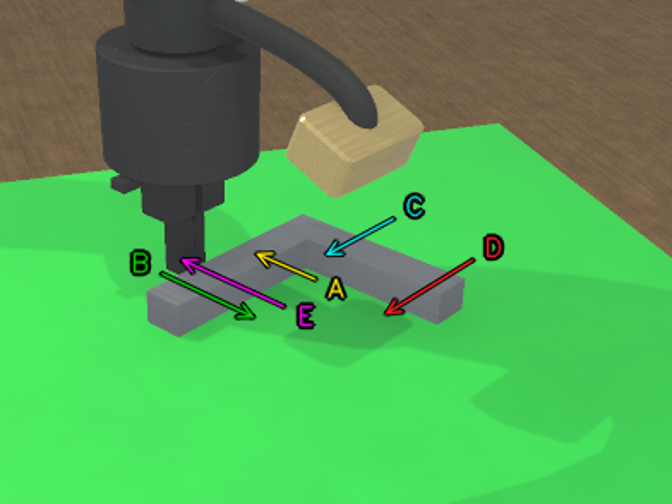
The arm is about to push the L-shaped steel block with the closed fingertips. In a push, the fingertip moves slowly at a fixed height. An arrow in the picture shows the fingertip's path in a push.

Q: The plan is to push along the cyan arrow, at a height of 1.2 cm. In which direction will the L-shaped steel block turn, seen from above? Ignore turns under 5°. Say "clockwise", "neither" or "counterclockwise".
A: neither
